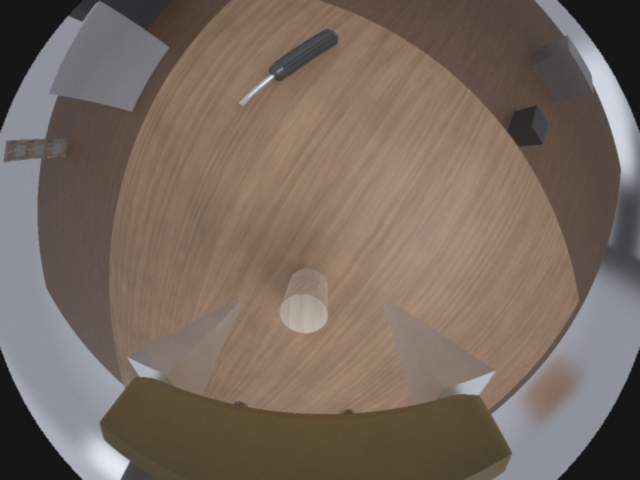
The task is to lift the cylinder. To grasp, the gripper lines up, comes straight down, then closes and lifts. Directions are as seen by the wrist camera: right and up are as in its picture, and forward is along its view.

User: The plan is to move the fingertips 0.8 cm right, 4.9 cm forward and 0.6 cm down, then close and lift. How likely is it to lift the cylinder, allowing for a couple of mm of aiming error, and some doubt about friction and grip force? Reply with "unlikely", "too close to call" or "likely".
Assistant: likely
